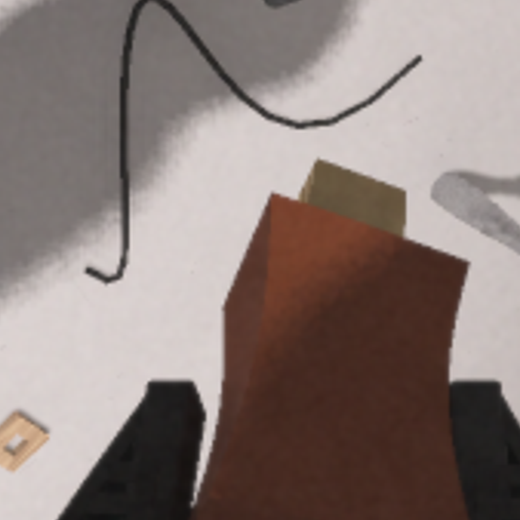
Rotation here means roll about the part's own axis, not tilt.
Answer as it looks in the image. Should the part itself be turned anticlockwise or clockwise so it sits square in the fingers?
anticlockwise

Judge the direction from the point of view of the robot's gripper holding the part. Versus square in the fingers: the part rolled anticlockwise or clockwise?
clockwise

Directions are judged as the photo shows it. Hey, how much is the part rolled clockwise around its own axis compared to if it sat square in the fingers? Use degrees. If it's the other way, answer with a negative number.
25

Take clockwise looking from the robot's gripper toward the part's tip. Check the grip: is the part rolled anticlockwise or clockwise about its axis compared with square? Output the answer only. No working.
clockwise

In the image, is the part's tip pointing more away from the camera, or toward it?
away
